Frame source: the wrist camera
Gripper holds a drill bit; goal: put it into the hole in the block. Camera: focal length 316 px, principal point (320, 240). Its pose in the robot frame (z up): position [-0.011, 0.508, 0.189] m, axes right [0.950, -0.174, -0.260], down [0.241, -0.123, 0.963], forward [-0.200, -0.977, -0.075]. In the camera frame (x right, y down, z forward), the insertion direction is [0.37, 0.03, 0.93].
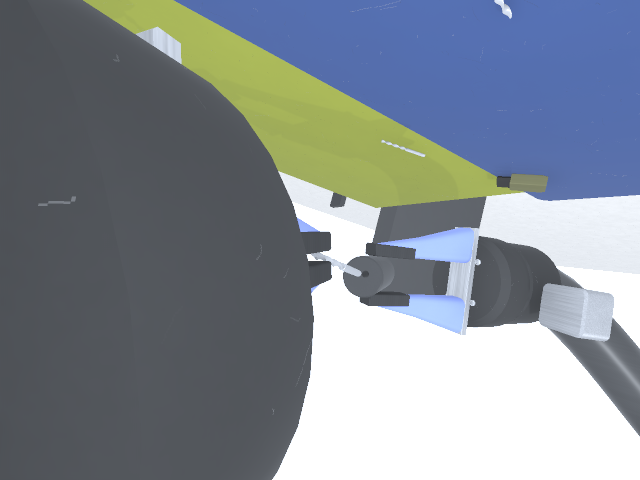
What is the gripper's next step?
Swing the drill bit's rear end 3° right and 11° down in the image, pivoting on its leading end. Shift the drill bit 0.0018 m right and 0.0012 m down in the image. Then slide it straight in.
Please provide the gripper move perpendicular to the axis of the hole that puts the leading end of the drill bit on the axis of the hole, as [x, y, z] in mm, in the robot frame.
[2.0, 0.2, 0.7]
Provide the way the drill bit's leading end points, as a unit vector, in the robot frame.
[0.27, -0.96, 0.04]
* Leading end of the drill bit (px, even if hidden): (358, 273)
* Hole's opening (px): (365, 274)
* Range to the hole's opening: 20.9 cm
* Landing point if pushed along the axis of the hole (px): (362, 272)
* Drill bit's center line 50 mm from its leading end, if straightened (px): (331, 281)
